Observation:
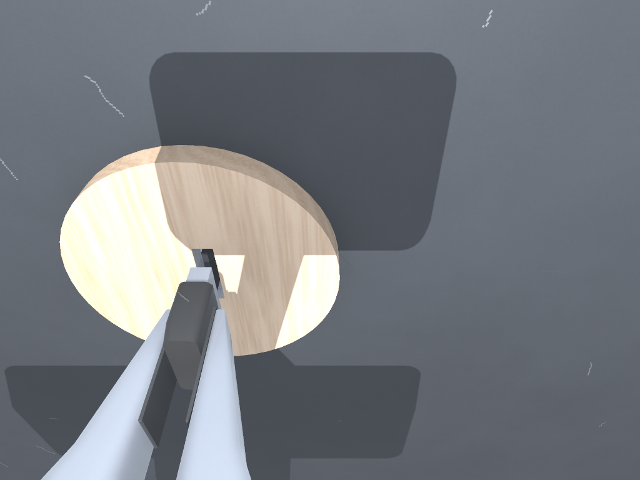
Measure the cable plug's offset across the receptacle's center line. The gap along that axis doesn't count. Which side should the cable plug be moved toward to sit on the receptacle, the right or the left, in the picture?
left
